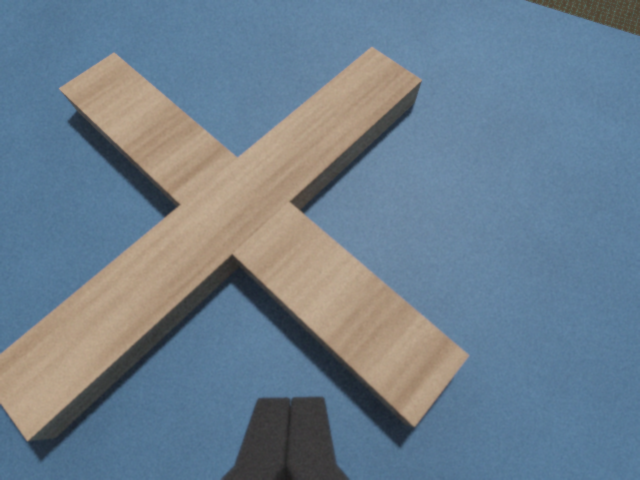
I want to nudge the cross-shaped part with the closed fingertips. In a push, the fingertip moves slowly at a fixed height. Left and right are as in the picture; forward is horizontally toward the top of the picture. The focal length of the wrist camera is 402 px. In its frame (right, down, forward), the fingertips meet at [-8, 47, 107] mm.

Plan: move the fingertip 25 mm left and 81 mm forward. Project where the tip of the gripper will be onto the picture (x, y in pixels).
[225, 161]

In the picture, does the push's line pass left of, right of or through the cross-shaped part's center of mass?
Through it

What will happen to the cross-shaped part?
It slides along with almost no turn.

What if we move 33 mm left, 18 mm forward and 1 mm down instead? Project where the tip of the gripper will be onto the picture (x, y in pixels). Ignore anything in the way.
[179, 349]

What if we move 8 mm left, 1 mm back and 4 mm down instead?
[262, 422]

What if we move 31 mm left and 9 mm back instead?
[169, 456]

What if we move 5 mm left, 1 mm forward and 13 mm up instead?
[268, 412]
